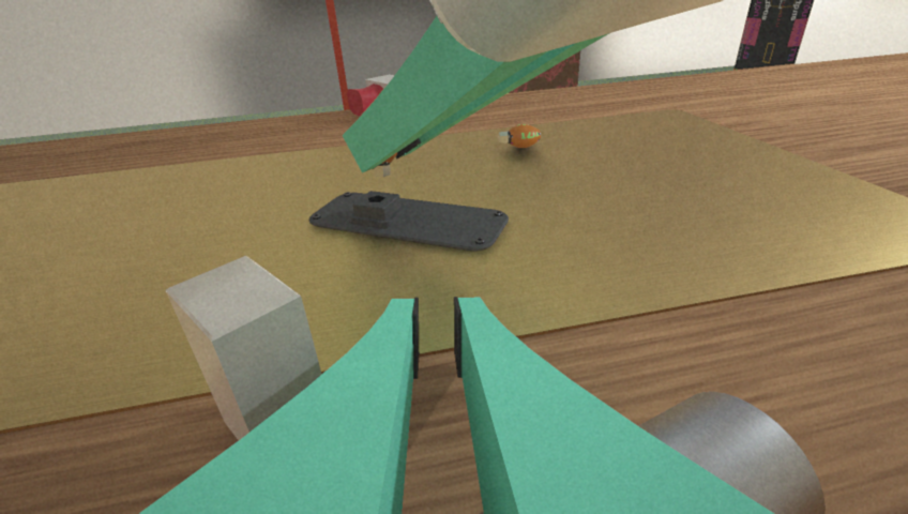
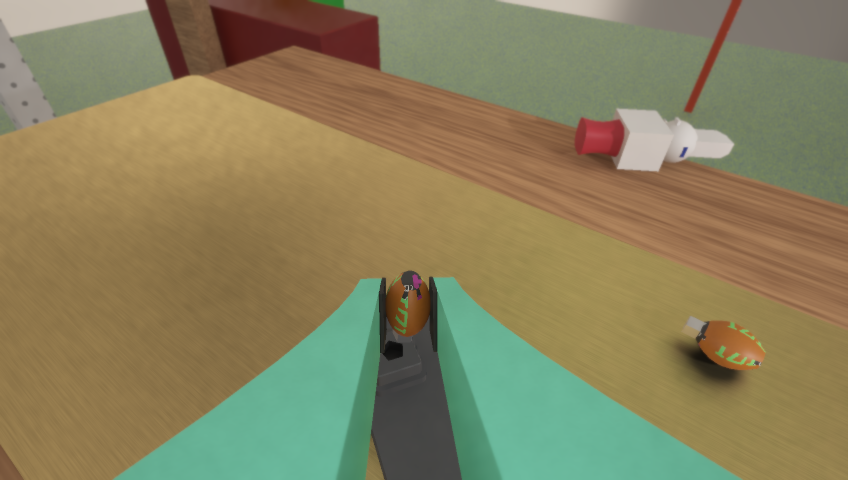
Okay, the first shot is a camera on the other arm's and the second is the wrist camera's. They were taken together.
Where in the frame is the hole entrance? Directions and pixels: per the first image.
(376, 199)
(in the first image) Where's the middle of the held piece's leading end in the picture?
(382, 175)
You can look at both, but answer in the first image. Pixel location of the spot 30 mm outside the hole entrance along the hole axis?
(367, 135)
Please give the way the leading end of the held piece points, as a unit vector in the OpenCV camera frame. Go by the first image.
[0.01, 0.90, 0.43]
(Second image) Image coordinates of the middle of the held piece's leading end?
(403, 335)
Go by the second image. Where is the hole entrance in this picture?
(392, 350)
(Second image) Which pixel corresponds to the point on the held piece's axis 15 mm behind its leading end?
(407, 305)
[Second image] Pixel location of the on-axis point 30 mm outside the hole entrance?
(390, 293)
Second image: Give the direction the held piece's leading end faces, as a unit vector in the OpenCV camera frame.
[-0.12, 0.77, 0.62]
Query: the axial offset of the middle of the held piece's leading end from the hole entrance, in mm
10.9
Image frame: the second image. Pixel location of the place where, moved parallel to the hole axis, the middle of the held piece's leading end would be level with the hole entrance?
(403, 354)
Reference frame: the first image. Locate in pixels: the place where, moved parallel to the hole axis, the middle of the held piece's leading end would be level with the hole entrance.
(385, 196)
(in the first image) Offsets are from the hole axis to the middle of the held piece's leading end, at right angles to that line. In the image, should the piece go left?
Yes
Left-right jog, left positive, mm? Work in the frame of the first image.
4.1 mm
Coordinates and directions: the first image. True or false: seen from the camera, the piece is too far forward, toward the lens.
False
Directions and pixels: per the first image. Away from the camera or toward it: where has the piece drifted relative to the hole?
Away from it
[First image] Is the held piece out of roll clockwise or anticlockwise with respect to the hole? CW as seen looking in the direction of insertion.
clockwise
